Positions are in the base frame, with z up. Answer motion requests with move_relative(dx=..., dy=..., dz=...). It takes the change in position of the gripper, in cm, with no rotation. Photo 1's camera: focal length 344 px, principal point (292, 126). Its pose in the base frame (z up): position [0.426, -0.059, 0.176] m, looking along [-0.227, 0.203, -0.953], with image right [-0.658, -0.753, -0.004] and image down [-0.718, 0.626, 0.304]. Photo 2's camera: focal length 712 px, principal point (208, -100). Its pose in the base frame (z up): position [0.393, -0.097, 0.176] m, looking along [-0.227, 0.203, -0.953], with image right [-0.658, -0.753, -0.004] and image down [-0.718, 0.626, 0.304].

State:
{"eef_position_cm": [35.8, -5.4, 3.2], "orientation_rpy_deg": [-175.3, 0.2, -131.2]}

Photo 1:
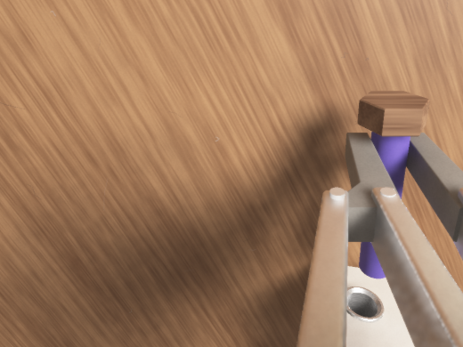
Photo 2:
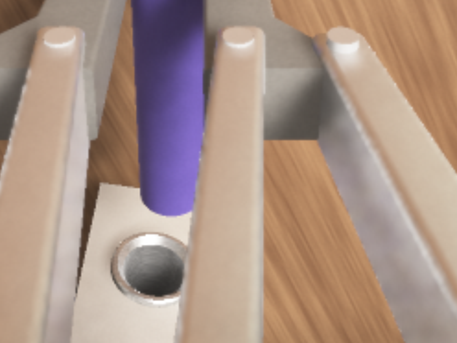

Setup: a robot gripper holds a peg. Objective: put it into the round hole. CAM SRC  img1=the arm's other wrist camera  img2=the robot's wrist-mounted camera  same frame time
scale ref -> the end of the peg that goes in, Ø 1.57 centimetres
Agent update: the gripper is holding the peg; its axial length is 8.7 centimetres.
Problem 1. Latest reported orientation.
[-175.3, 0.2, -131.2]
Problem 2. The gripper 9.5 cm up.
move_relative(dx=0.0, dy=0.0, dz=9.5)
